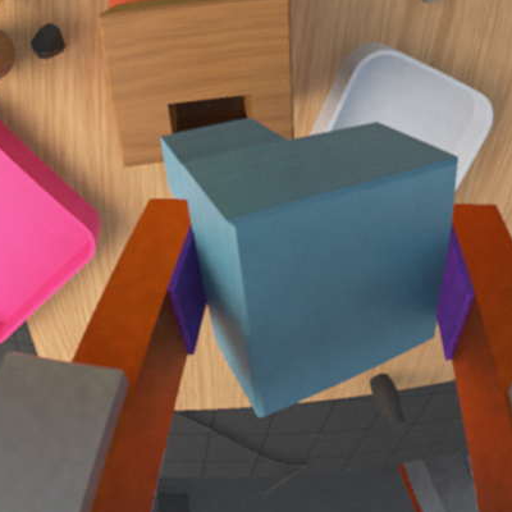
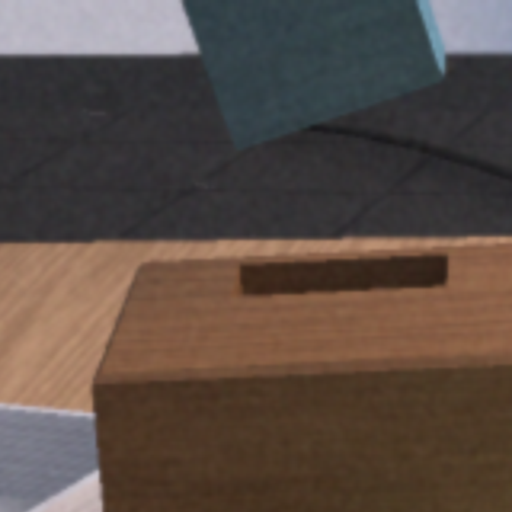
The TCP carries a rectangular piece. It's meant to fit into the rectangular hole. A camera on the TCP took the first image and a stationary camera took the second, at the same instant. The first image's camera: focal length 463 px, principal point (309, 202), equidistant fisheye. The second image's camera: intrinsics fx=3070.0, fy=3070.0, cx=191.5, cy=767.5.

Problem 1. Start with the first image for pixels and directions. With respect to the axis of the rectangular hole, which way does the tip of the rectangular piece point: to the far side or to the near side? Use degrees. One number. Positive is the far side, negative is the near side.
5.1
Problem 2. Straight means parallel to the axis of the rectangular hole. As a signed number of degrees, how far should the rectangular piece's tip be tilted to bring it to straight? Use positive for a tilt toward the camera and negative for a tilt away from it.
+5.1°
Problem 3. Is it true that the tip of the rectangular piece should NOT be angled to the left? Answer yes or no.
yes
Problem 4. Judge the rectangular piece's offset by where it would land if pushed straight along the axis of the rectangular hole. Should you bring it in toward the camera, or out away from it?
In toward the camera
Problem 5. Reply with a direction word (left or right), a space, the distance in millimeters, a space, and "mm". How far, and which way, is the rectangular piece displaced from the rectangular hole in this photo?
left 1.6 mm
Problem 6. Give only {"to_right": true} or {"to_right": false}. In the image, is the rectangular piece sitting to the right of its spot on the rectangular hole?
{"to_right": false}
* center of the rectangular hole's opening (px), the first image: (211, 121)
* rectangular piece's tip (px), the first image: (210, 152)
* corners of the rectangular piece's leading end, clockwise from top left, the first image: (160, 136), (251, 117), (255, 167), (169, 188)
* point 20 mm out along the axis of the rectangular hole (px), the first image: (213, 140)
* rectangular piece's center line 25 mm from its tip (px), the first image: (233, 175)
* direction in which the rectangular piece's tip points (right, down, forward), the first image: [-0.48, -0.38, 0.79]
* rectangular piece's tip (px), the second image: (341, 97)
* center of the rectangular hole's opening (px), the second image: (340, 275)
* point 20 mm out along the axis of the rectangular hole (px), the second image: (333, 152)
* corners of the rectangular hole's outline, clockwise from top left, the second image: (239, 264), (448, 253), (446, 286), (230, 297)
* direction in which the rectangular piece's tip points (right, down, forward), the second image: [0.35, 0.83, 0.43]
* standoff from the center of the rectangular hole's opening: 28.3 mm
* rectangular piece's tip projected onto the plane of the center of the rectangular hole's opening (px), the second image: (351, 272)
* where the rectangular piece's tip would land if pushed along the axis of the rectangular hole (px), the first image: (208, 125)
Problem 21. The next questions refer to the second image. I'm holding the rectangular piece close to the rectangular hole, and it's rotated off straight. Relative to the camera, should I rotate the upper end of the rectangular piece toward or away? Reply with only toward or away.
away
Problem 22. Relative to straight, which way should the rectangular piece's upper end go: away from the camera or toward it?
Its upper end should go away from the camera.
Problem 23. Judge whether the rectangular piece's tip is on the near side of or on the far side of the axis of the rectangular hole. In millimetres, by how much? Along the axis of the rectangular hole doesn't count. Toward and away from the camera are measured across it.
1.2 mm to the far side
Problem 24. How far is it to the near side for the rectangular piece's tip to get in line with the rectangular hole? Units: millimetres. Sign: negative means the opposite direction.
1.2
